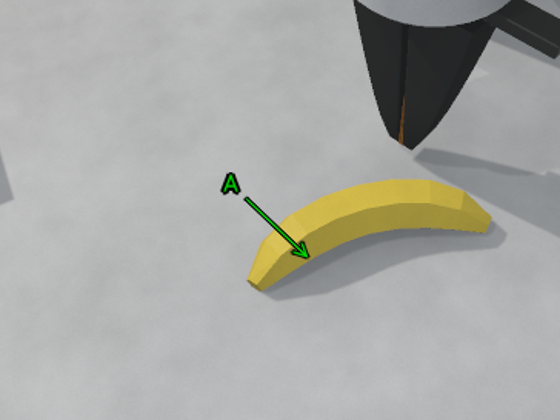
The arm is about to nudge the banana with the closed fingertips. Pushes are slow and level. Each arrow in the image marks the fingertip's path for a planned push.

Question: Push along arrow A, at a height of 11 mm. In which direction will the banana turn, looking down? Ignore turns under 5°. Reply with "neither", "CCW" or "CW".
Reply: CCW
